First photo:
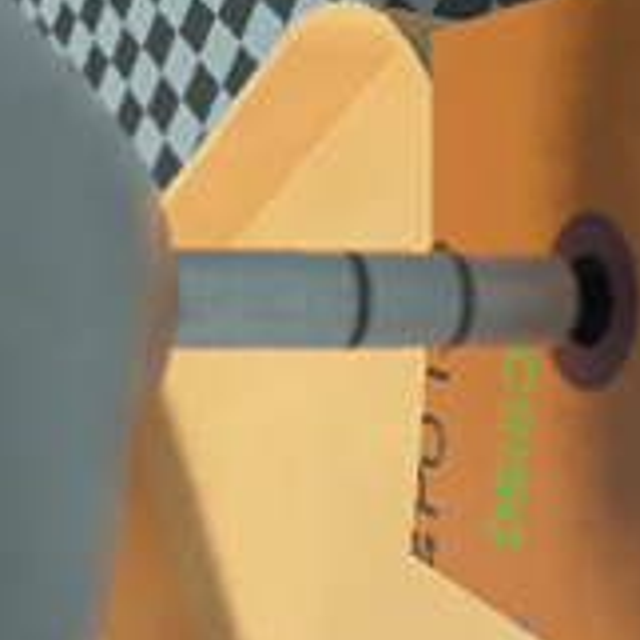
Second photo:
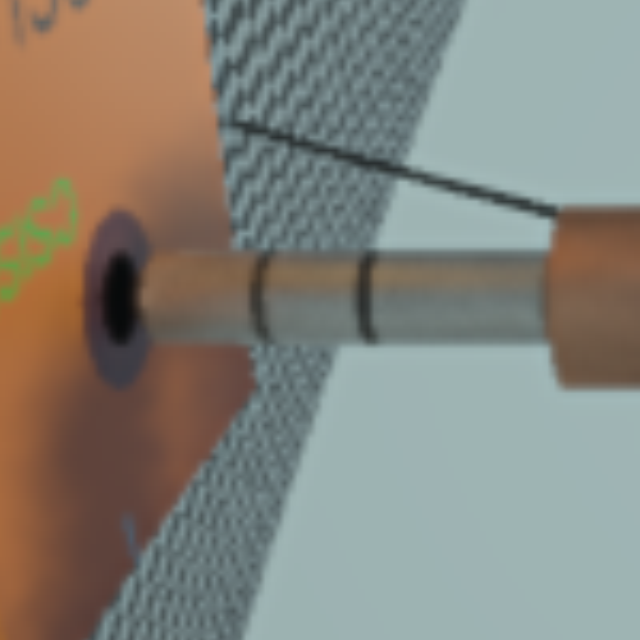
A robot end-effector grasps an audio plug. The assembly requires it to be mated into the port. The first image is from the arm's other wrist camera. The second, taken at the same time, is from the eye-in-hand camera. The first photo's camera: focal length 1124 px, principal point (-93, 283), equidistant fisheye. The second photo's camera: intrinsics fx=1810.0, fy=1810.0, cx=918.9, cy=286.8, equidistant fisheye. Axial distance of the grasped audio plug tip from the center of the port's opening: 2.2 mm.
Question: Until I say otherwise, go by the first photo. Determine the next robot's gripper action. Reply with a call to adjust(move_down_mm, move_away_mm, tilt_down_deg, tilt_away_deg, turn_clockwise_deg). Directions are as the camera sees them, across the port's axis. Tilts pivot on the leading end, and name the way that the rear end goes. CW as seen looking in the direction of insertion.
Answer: adjust(0.0, -0.1, 0, 0, 0)
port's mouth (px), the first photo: (587, 301)
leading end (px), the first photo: (561, 300)
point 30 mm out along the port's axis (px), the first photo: (186, 297)
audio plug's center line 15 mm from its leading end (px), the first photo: (372, 299)
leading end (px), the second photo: (148, 297)
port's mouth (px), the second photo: (120, 298)
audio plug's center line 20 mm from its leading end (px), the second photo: (419, 297)
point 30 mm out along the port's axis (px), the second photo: (533, 300)
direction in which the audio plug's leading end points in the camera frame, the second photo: [-1.00, 0.00, 0.00]
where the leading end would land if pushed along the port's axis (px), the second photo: (120, 297)
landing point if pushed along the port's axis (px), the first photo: (586, 300)
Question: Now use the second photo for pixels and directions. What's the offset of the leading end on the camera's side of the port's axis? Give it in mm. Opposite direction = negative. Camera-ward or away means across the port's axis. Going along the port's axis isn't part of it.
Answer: 0
